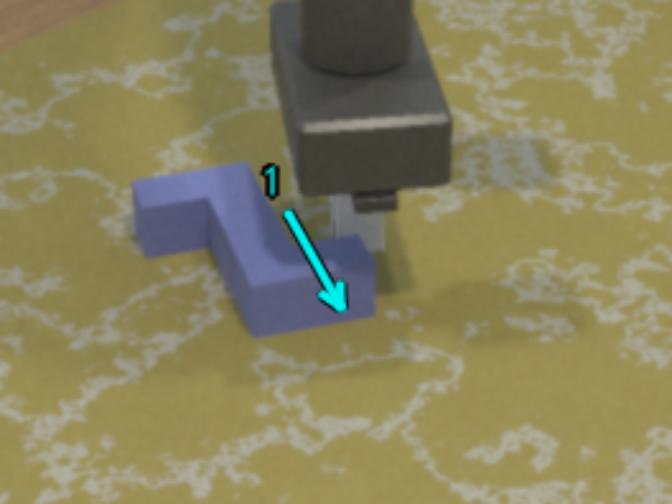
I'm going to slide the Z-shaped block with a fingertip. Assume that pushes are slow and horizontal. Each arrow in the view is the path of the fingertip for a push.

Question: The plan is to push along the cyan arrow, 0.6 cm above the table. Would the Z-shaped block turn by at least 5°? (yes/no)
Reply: yes
